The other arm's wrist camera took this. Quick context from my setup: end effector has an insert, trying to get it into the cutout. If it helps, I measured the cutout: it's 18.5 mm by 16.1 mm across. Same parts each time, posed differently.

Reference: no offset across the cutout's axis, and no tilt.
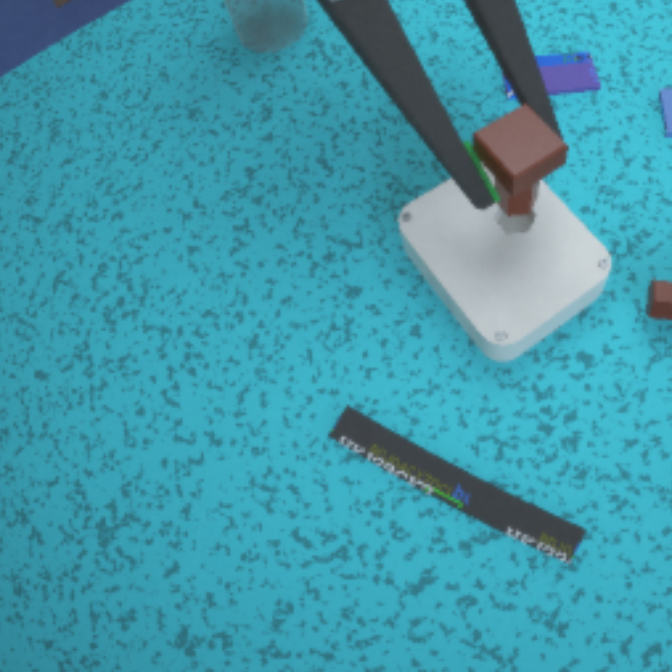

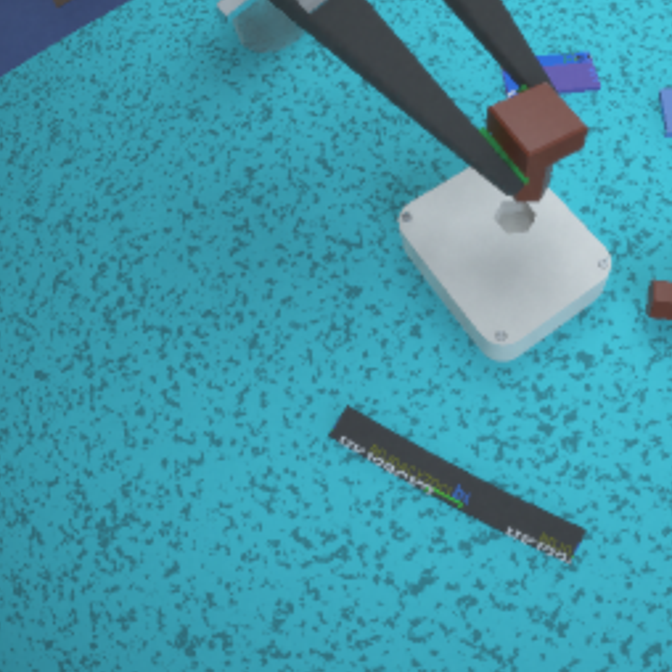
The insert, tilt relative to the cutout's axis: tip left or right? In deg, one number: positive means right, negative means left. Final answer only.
-2.7

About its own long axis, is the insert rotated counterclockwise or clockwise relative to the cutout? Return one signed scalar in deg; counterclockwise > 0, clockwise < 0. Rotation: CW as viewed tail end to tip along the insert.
-3.8

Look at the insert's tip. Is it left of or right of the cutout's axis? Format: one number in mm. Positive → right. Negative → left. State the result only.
3.6

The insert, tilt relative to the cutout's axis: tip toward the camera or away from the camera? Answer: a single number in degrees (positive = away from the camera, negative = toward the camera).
-2.5

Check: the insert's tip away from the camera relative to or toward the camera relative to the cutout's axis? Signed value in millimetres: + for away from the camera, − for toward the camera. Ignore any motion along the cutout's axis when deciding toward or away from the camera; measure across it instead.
-3.7
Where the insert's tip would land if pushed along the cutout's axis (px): [522, 224]

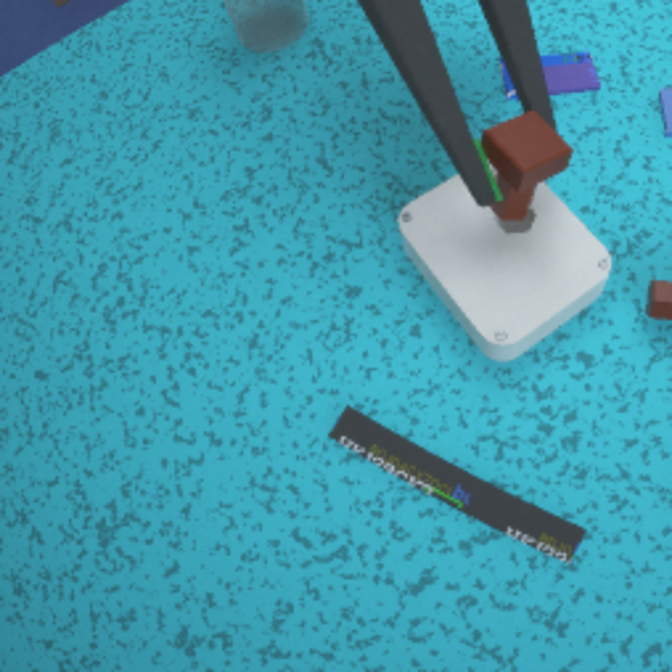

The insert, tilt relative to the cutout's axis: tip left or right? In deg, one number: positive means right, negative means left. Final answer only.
-8.1

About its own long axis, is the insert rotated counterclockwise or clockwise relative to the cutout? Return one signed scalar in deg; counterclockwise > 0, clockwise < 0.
0.0

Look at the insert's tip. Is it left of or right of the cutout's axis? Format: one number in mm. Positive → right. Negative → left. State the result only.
-2.5

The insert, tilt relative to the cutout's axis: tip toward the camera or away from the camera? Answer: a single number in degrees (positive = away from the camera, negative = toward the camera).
-8.5

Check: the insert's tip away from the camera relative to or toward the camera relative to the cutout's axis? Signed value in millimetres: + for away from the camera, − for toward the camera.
1.5
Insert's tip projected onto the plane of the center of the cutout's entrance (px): [509, 212]

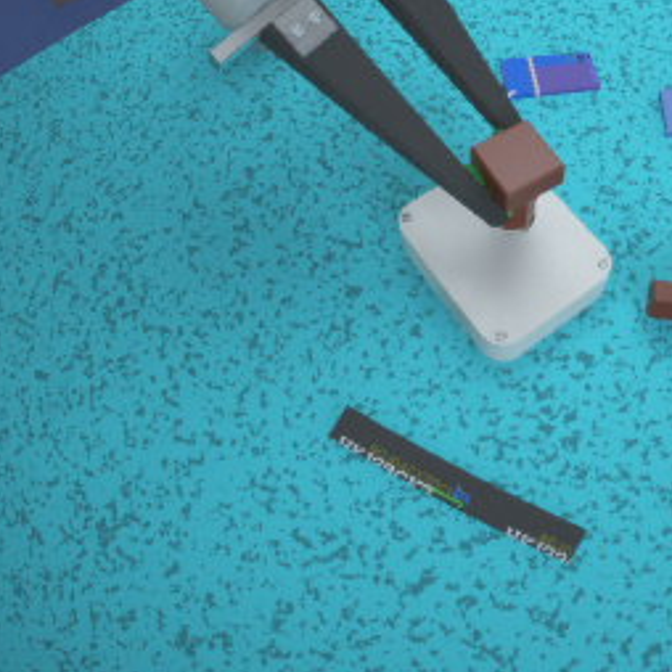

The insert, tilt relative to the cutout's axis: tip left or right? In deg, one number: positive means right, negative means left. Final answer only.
-0.5

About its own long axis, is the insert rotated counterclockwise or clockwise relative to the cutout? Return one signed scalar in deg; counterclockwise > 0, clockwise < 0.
-4.4

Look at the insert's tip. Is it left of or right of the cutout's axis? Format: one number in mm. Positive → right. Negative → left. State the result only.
-0.9

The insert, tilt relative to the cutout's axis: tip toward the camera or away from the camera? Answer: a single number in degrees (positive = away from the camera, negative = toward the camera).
1.2

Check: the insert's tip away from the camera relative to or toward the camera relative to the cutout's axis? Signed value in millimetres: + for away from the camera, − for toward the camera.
-5.3
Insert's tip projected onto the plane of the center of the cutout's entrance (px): [512, 226]

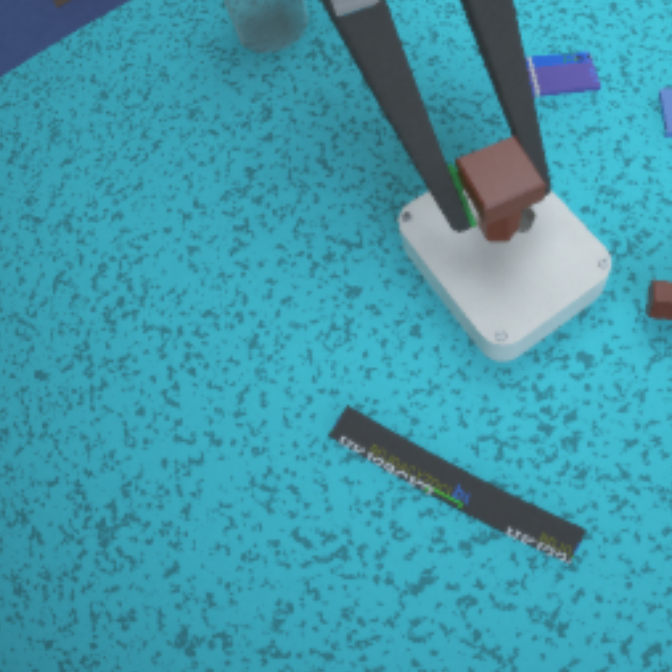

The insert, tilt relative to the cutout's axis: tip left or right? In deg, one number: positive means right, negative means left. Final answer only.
0.0

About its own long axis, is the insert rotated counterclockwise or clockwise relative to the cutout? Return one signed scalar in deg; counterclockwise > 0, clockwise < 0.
-9.7

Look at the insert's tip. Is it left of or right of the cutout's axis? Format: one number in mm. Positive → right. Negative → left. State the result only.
-6.8

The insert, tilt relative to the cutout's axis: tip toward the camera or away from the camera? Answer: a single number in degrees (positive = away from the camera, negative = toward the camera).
0.0

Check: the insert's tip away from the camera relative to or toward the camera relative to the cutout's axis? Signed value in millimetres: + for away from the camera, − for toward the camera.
-5.8
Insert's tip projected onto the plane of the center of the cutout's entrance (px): [498, 226]

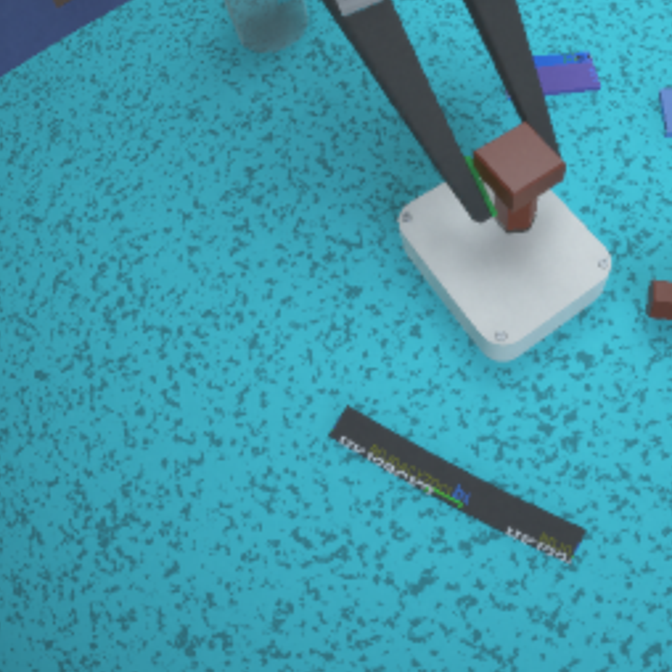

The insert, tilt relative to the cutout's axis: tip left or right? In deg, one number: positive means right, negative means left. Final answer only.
0.0

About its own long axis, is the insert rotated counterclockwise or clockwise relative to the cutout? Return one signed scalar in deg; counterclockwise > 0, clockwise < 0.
0.0

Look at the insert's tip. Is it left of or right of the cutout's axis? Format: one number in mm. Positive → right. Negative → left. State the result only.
0.2

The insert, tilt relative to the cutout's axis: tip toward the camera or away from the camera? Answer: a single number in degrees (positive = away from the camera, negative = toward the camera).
0.0

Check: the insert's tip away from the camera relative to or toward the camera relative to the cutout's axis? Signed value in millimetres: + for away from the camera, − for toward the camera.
-0.1
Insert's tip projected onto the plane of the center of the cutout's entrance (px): [515, 216]

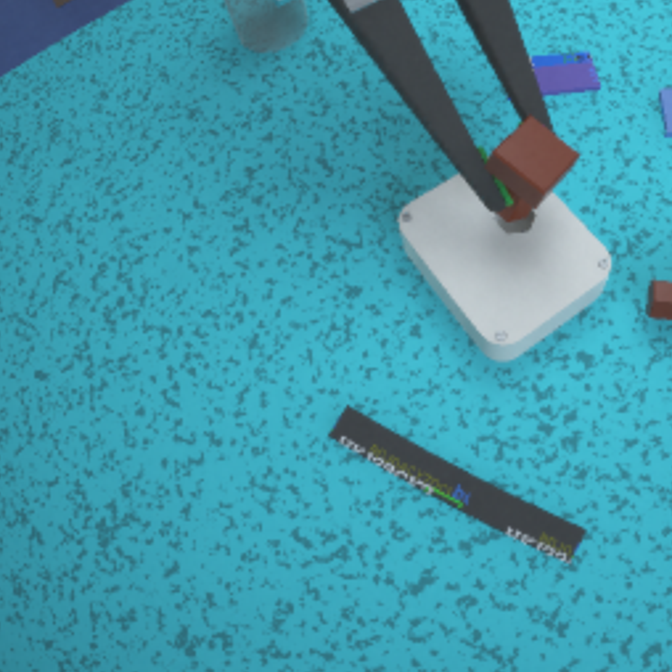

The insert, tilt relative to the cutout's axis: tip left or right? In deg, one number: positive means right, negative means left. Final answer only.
-13.0

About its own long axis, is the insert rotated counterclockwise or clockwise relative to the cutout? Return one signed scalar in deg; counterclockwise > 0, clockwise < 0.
15.5

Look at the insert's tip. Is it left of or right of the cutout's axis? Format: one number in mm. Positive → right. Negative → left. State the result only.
-2.5

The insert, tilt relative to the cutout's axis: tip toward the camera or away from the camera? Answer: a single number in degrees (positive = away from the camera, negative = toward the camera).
2.0

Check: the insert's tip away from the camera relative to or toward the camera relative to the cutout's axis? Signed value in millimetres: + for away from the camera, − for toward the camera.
2.6
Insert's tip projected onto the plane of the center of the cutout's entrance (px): [509, 210]

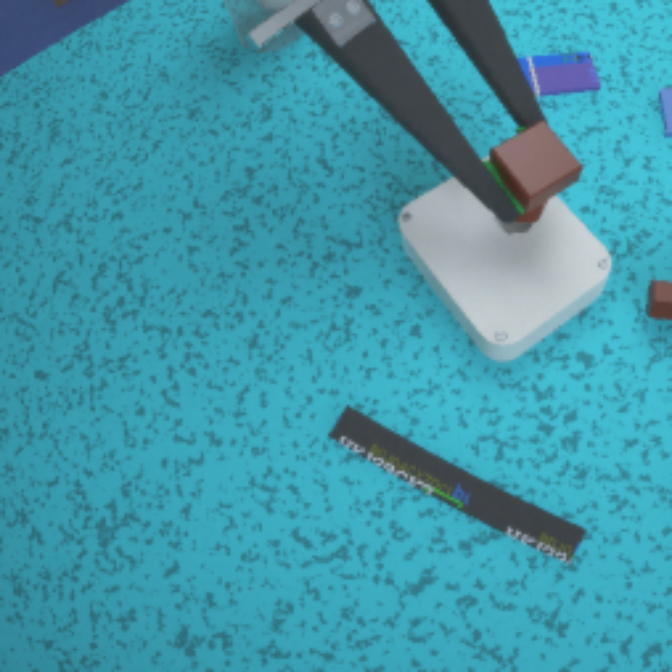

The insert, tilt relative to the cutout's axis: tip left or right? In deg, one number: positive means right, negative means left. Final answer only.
-3.5

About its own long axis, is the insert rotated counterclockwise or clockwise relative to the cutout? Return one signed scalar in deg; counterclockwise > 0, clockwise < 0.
-1.7

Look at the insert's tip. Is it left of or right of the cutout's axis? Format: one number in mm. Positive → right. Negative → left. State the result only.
4.2

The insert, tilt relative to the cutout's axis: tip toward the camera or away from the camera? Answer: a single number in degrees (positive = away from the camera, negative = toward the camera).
5.4

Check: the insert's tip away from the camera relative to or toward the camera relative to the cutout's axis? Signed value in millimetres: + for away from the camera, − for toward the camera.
3.4
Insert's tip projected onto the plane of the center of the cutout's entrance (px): [525, 209]
